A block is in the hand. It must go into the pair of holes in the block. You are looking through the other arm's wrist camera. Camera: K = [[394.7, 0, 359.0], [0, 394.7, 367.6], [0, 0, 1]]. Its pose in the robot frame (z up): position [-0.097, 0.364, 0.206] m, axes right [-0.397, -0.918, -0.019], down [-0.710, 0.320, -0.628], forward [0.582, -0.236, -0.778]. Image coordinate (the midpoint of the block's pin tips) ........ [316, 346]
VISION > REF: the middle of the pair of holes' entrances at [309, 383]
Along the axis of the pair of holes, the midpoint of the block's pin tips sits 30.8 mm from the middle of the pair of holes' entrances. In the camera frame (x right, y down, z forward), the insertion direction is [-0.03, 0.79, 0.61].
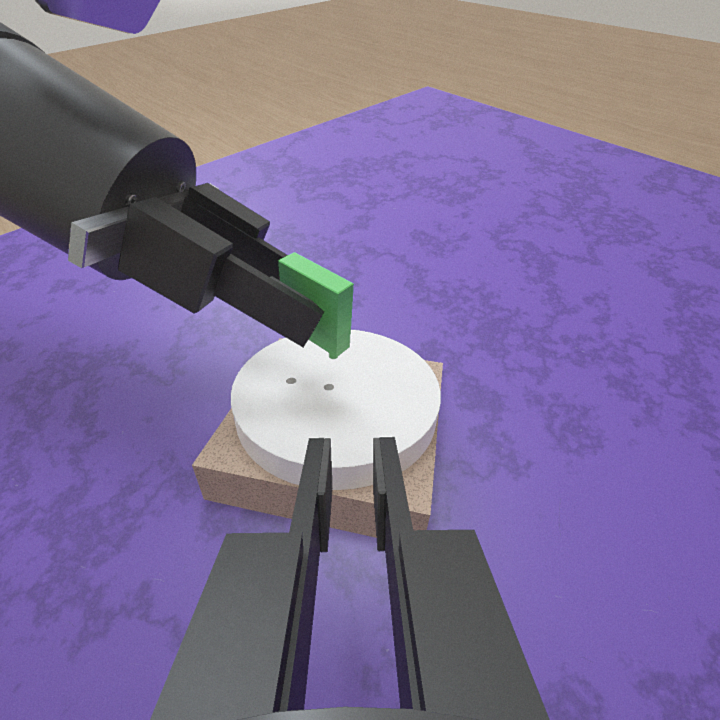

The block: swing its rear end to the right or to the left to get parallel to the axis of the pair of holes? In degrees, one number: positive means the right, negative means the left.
-0.6

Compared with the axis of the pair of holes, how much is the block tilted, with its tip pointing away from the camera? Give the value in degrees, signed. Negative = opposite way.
+9.2

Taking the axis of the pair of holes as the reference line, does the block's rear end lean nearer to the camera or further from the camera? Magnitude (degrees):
nearer, 9.2 degrees

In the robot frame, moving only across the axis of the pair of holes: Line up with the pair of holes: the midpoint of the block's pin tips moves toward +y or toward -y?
+y

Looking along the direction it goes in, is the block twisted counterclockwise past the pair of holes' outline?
No.

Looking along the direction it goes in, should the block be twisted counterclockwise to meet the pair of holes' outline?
Yes.

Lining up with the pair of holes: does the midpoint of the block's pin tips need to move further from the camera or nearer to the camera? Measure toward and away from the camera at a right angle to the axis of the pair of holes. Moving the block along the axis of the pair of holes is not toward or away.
further

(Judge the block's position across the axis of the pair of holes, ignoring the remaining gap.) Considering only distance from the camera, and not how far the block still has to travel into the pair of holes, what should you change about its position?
Move it farther from the camera

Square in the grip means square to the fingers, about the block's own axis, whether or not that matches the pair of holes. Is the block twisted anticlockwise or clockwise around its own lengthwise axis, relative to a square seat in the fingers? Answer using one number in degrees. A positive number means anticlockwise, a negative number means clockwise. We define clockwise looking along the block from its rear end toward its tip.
-27.1

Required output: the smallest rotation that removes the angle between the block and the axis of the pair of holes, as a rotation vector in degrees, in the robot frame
[2, 9, 1]

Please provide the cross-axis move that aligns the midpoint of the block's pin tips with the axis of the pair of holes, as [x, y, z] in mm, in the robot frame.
[9.0, 2.1, -1.5]

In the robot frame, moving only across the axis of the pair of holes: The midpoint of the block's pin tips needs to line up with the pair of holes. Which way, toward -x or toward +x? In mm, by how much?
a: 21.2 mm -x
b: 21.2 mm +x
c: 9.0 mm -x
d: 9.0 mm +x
d

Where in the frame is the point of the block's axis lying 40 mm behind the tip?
[315, 276]

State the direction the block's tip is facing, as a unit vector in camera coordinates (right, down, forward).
[-0.06, 0.68, 0.73]

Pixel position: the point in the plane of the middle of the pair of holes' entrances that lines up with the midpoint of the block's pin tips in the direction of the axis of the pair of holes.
[318, 393]

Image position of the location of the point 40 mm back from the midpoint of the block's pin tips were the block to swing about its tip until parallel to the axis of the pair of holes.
[313, 269]
